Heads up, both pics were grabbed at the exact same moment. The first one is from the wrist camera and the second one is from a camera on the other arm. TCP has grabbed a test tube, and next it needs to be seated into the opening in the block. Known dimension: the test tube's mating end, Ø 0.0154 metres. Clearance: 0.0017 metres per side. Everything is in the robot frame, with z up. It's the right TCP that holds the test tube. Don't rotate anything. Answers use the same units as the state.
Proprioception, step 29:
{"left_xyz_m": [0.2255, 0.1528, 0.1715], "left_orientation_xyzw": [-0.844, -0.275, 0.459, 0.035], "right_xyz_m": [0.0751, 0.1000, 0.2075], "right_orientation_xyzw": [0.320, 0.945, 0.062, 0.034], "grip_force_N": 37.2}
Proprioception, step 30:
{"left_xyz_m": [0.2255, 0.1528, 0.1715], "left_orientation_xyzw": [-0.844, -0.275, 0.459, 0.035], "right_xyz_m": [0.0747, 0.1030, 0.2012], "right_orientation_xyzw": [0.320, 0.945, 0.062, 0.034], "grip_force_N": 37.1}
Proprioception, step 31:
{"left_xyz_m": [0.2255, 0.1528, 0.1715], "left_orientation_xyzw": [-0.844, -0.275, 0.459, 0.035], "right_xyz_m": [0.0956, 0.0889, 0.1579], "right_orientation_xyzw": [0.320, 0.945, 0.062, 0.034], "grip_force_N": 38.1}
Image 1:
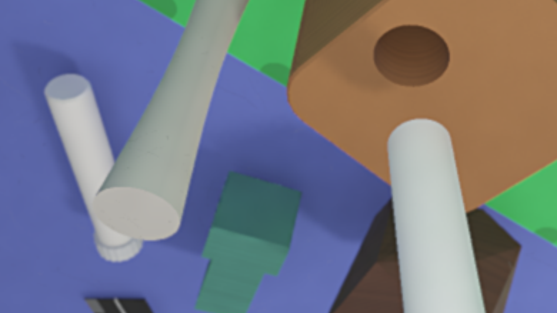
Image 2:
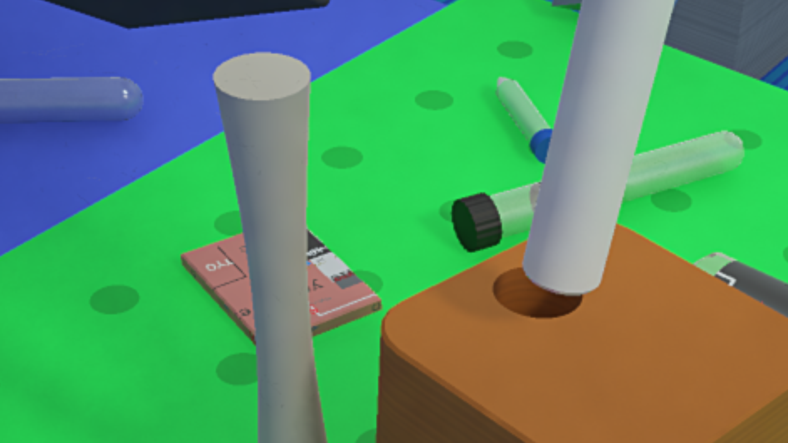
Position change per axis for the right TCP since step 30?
[0.0209, -0.0141, -0.0433]
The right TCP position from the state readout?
[0.0956, 0.0889, 0.1579]
